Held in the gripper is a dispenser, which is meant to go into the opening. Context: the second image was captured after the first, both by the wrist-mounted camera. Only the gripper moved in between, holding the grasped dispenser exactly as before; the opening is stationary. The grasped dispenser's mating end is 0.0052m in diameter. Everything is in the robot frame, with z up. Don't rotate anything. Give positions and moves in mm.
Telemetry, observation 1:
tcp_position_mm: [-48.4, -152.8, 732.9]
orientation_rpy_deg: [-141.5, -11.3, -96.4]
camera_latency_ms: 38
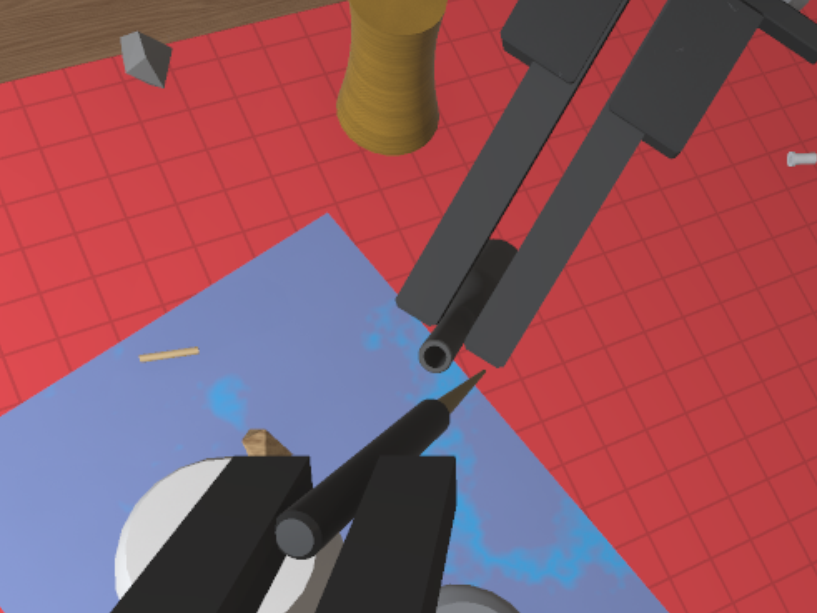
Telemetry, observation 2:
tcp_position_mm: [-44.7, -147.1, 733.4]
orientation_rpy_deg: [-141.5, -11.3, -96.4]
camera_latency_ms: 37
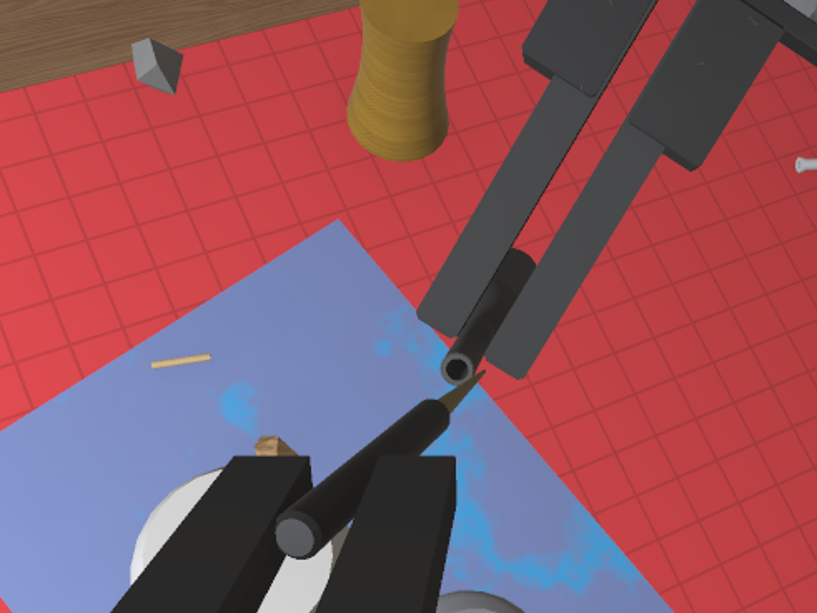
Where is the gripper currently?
[-44.7, -147.1, 733.4]
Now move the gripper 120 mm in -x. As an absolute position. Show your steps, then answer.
Now at [-44.7, -147.1, 733.4]
Move by [-120.0, 0.0, 0.0]
x: -44.7 - 120.0 = -164.7
y: -147.1 + 0.0 = -147.1
z: 733.4 + 0.0 = 733.4
Answer: [-164.7, -147.1, 733.4]
